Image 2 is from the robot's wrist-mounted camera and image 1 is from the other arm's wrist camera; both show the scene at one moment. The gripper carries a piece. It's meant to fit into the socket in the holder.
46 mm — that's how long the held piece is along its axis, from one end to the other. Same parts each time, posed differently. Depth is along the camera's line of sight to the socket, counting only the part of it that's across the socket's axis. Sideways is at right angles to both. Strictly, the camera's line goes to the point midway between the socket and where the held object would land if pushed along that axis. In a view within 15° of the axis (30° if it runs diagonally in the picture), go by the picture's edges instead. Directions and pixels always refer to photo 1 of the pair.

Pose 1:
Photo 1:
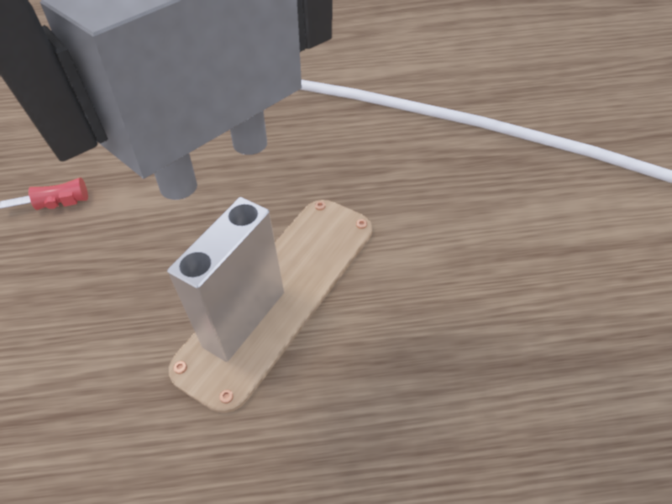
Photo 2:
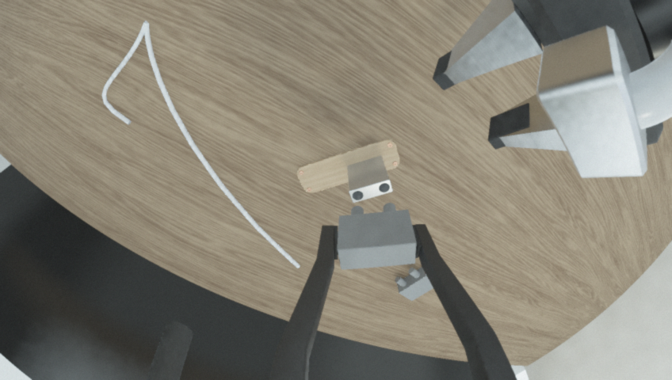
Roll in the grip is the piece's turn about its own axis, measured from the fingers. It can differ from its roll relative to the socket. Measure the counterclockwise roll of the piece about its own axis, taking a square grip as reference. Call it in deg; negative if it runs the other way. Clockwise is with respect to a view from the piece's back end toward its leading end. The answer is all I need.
8
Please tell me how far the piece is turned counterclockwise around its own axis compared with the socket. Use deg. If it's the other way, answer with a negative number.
-11
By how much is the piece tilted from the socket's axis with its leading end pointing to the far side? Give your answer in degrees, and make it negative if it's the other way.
-2
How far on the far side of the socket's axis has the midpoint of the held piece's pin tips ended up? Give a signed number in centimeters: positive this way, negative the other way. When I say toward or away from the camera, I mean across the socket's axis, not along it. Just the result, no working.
-0.56
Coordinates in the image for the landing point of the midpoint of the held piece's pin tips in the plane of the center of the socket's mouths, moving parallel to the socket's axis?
(238, 248)

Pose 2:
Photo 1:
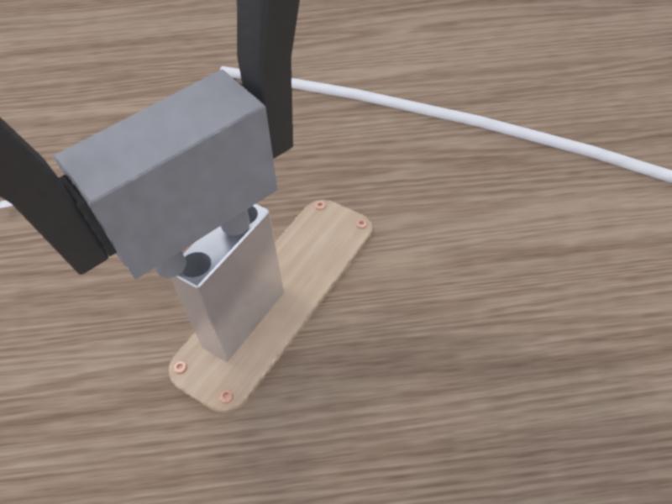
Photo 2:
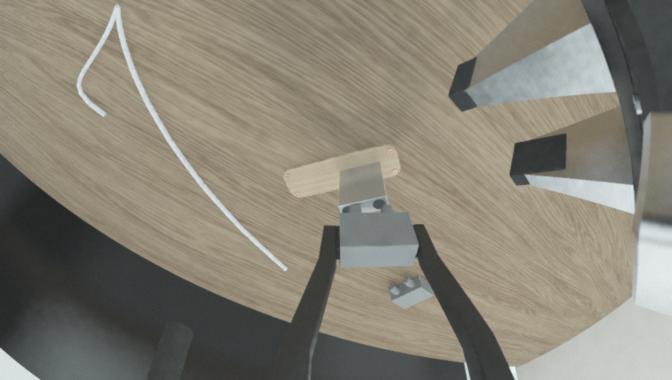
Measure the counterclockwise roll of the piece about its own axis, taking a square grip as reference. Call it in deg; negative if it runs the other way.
0
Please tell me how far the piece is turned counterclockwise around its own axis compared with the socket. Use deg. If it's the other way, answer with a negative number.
-18
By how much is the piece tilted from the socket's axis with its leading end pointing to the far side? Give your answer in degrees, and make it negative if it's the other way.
5
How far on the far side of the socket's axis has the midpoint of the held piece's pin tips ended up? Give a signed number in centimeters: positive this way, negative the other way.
-0.14
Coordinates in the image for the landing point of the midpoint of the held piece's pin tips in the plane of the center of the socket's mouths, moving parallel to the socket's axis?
(204, 247)
